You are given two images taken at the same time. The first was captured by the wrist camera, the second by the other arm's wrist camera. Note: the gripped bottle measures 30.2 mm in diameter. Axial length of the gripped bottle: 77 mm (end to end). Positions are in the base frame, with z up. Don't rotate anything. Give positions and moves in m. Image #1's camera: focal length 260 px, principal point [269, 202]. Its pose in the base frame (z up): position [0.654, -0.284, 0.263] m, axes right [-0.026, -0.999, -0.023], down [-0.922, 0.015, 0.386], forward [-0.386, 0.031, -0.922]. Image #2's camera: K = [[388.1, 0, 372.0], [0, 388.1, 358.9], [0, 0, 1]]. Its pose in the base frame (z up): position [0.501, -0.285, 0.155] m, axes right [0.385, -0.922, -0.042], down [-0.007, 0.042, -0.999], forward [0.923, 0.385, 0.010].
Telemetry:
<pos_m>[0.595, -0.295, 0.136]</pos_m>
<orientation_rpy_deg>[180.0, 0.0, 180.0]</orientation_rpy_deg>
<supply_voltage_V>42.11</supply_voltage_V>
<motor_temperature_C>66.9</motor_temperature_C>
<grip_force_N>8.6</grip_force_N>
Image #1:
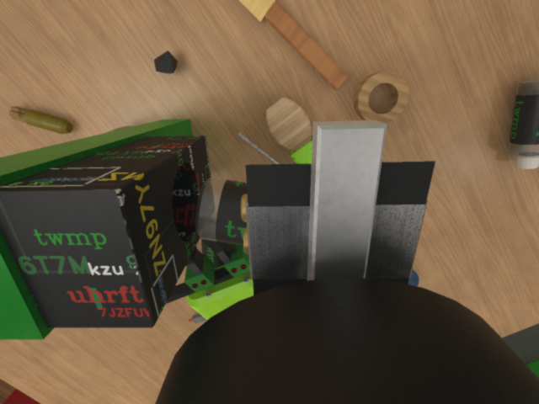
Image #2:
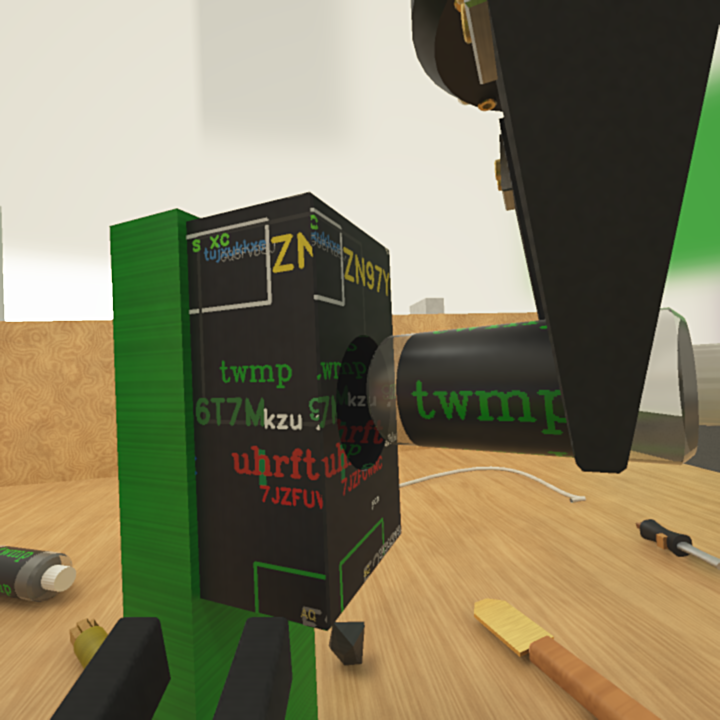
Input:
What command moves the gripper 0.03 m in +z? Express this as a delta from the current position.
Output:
[0.000, 0.000, 0.030]

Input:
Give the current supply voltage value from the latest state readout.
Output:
42.11 V
